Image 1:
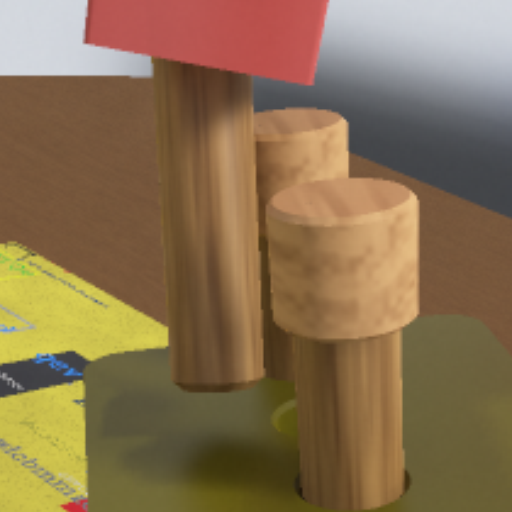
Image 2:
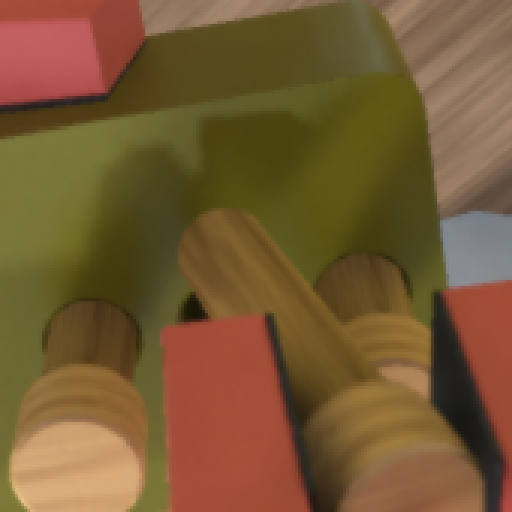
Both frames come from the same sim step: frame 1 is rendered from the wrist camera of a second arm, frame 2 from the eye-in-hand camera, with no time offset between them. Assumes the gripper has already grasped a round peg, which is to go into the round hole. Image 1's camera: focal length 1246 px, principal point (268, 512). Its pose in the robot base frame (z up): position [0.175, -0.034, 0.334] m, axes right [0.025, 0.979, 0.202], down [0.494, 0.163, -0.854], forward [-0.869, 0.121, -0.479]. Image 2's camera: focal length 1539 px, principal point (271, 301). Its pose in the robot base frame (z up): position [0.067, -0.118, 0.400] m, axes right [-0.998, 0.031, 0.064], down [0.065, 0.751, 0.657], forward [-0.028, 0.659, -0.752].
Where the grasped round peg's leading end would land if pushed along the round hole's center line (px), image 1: (221, 424)
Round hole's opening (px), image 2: (226, 320)
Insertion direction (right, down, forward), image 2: [-0.05, -0.43, 0.90]
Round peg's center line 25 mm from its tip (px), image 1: (203, 108)
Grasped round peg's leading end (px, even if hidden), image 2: (219, 246)
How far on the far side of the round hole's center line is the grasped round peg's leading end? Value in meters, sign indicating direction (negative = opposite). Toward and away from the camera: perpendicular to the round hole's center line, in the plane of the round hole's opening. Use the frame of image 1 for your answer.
-0.0002
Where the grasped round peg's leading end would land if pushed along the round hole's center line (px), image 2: (218, 230)
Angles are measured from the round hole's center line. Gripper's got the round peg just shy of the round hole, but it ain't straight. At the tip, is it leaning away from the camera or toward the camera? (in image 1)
Toward
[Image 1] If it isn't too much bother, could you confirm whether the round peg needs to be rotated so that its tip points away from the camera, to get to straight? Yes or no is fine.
Yes
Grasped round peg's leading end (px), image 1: (218, 387)
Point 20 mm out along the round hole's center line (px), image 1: (313, 209)
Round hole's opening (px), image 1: (323, 415)
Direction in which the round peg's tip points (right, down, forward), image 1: [0.04, 0.97, 0.25]
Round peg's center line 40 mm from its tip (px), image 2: (376, 463)
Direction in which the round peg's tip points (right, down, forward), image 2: [-0.32, -0.43, 0.85]
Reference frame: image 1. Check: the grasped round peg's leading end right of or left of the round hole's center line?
Left
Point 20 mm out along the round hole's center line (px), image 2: (233, 420)
